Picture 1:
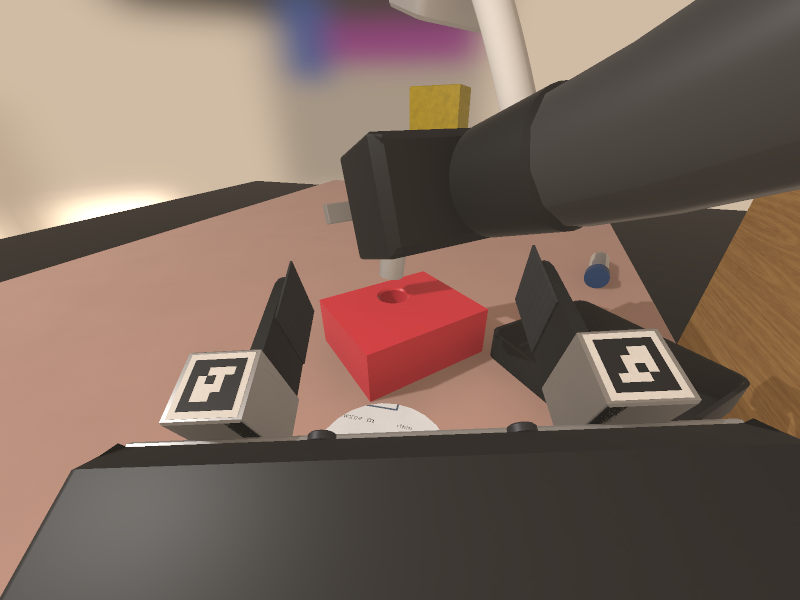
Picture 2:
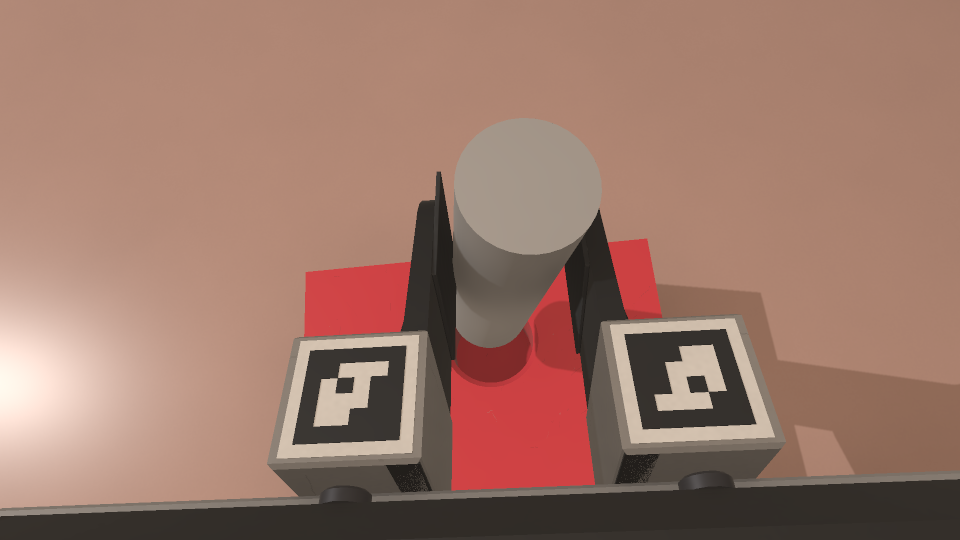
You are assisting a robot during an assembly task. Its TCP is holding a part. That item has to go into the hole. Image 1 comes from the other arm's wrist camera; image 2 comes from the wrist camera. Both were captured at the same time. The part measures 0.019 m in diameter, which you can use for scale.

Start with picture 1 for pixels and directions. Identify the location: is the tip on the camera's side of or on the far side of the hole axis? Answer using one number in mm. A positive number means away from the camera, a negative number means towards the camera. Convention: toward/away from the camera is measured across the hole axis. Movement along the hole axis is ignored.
3.6
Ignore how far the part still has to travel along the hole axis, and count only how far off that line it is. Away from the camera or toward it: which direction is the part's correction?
Toward the camera.
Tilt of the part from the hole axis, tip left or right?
Left
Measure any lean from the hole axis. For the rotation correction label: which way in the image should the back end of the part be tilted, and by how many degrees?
Left, 8°
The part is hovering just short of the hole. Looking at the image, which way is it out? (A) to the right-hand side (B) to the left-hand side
B
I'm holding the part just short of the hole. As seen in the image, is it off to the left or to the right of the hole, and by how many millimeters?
To the left, 1.2 mm
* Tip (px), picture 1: (391, 274)
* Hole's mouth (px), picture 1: (393, 295)
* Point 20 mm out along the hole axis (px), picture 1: (392, 272)
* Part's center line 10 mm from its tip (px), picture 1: (392, 262)
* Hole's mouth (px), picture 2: (490, 339)
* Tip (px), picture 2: (489, 310)
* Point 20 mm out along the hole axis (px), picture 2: (486, 321)
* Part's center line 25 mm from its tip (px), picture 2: (496, 285)
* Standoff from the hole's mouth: 16.4 mm
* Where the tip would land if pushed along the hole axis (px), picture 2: (492, 326)
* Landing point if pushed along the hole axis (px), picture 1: (391, 293)
